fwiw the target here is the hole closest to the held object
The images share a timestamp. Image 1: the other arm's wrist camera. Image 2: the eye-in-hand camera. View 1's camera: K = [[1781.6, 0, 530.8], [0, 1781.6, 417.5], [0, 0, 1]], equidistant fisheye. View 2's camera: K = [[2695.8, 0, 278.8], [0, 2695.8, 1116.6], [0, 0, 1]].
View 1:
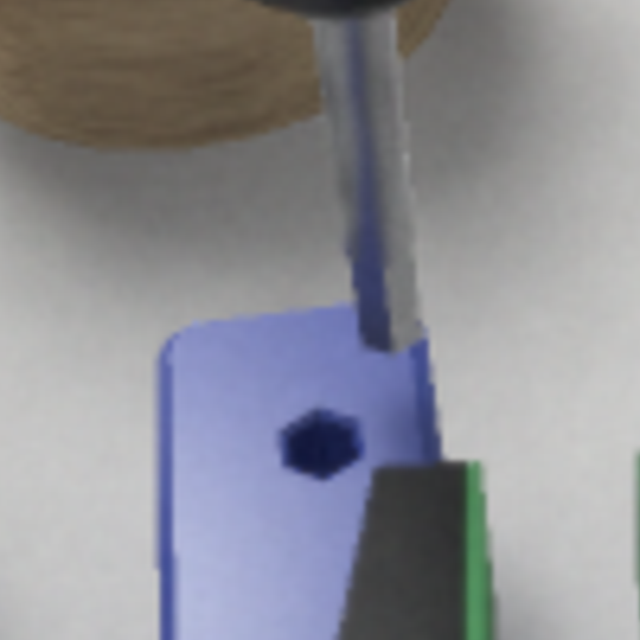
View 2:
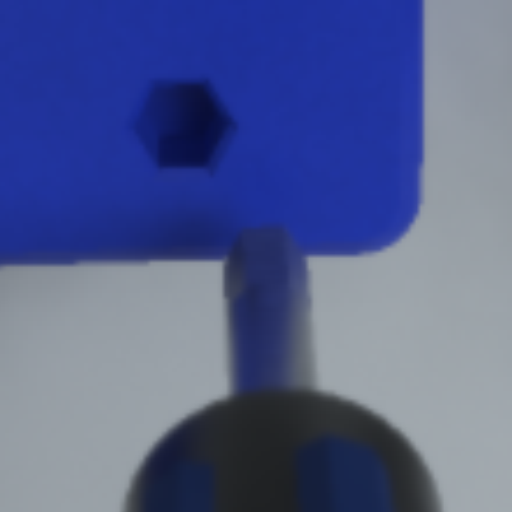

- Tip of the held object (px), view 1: x=390, y=332
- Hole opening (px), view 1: x=321, y=443
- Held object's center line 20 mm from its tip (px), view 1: x=367, y=139
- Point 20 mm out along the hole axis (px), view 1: x=289, y=265
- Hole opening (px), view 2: x=180, y=130
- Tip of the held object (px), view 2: x=265, y=260
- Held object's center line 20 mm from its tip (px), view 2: x=273, y=395
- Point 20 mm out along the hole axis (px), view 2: x=180, y=251
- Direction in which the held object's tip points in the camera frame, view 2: [-0.03, -0.64, 0.77]
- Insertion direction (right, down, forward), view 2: [-0.03, -0.64, 0.77]
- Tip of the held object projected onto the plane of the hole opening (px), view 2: x=263, y=224
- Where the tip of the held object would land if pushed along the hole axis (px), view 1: x=396, y=383
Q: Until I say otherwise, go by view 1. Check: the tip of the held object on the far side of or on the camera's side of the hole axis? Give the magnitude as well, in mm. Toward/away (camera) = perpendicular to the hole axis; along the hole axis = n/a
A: 4.9 mm to the far side
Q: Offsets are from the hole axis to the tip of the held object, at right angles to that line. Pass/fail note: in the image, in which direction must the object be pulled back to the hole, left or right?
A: Left
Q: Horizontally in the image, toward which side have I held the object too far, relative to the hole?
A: The right.
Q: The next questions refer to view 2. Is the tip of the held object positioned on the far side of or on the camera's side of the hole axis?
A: Far side
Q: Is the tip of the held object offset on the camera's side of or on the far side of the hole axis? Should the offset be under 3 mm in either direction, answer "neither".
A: Far side
